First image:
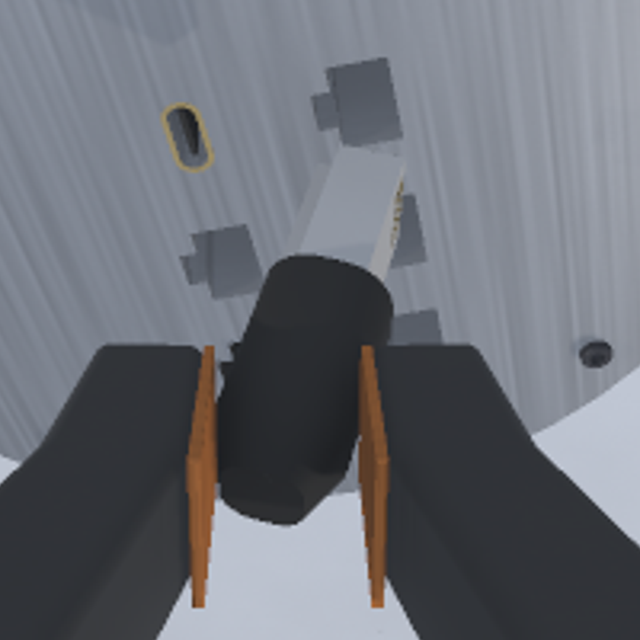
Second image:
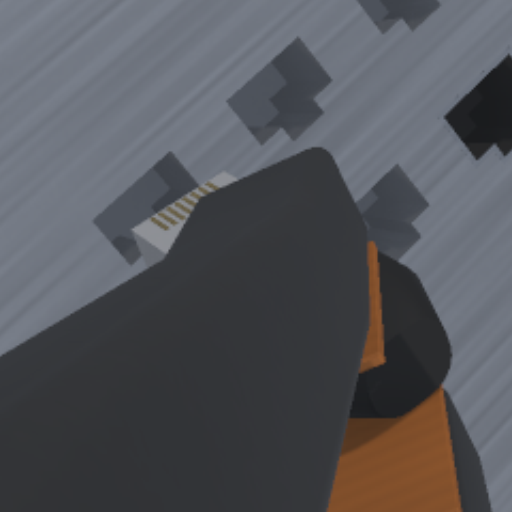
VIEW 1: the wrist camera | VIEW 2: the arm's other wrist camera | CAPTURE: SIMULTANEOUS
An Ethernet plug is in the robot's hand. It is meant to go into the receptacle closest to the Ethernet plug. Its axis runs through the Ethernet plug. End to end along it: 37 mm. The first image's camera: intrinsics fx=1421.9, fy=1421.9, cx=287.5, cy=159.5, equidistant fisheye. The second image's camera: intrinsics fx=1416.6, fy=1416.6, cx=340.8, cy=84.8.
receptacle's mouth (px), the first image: (365, 104)
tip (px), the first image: (370, 189)
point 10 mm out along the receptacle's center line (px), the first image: (374, 166)
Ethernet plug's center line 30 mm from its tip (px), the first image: (285, 430)
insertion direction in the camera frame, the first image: [-0.05, -0.67, 0.74]
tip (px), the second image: (187, 224)
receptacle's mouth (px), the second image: (150, 207)
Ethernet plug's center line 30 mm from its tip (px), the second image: (359, 335)
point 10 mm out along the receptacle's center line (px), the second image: (176, 213)
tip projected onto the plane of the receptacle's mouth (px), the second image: (150, 215)
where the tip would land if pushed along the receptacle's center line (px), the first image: (358, 101)
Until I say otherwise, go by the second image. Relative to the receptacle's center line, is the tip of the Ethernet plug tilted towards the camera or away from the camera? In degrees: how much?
towards, 17°
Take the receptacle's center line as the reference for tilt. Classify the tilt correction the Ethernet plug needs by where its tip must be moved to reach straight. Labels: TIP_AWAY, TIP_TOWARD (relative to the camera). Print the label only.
TIP_AWAY
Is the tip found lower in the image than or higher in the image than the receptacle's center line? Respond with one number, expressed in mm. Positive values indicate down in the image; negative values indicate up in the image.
0.8
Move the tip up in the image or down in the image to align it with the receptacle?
up
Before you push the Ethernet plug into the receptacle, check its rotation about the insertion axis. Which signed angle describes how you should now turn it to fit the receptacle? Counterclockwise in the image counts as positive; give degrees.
+12°
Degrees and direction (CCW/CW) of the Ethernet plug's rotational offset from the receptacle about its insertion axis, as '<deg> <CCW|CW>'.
12 CW
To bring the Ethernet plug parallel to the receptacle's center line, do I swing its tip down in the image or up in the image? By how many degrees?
down, 11°
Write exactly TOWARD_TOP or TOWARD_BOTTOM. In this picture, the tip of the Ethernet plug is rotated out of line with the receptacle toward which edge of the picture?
TOWARD_TOP
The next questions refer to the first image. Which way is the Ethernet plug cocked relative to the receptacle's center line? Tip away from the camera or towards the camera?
towards
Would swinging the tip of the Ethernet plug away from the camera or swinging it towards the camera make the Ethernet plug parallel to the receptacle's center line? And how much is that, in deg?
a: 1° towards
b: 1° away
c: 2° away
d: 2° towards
c
